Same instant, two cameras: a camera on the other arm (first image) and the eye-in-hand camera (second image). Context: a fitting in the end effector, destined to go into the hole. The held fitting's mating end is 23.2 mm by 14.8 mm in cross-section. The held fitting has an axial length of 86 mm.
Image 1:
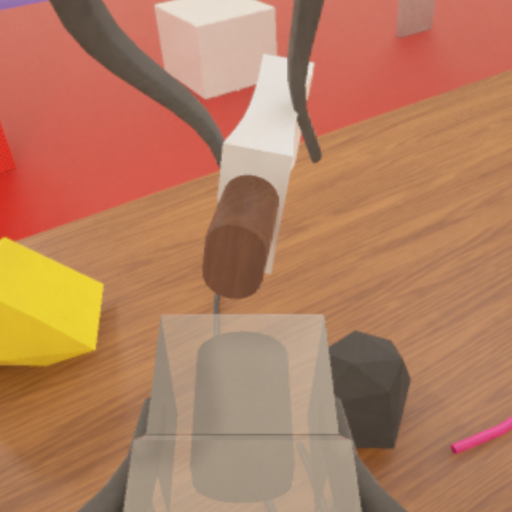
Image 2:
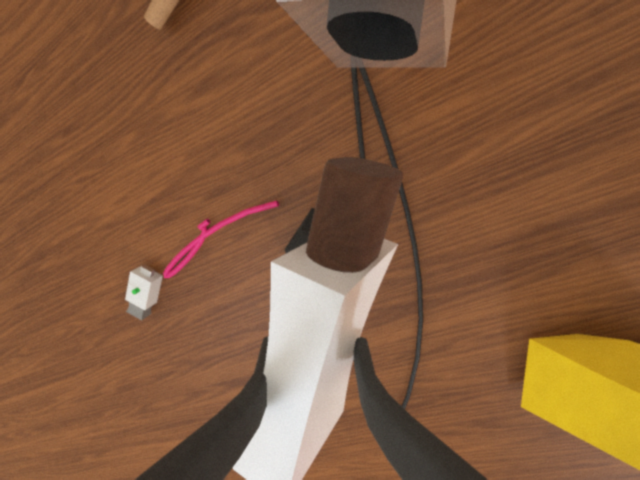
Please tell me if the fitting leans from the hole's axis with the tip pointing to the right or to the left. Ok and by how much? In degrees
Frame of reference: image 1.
10.4° left
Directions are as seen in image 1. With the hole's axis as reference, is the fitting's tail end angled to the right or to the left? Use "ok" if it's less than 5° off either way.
Right
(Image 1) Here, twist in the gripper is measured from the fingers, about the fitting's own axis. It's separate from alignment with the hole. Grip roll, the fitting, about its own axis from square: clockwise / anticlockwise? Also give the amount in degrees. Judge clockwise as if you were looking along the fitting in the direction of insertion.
28.0° anticlockwise
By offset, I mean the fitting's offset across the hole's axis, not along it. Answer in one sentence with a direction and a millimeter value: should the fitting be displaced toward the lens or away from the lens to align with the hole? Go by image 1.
It should be displaced 1.4 mm away from the lens.
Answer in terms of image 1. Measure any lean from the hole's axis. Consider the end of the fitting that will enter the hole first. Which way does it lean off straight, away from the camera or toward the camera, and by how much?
Toward the camera, 9.4°
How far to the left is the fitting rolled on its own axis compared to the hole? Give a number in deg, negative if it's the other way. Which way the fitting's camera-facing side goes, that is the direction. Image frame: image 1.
-5.7
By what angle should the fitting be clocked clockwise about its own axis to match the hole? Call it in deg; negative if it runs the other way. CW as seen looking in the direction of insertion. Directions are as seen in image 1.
5.7
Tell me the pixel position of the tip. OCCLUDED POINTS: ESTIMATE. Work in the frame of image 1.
(233, 263)
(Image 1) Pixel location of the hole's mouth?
(242, 368)
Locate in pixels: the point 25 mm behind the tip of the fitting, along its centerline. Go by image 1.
(251, 205)
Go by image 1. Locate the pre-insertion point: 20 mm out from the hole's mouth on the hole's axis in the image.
(242, 290)
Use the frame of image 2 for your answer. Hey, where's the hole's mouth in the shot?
(374, 40)
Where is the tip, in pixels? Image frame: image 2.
(366, 166)
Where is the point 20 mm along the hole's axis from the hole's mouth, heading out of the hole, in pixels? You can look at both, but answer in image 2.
(362, 136)
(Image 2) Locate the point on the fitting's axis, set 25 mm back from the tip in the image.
(340, 265)
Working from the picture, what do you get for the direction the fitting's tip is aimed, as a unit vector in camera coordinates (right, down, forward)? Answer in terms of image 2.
[0.21, -0.90, -0.38]
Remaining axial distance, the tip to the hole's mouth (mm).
26.5 mm
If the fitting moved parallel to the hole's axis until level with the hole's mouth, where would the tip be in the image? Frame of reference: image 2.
(382, 37)
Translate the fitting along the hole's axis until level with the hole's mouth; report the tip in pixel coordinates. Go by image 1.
(231, 365)
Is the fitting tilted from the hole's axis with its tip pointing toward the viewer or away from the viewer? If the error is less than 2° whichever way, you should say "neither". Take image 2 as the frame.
Toward
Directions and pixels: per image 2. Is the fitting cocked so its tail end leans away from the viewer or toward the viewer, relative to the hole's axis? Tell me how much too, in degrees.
11.7° away
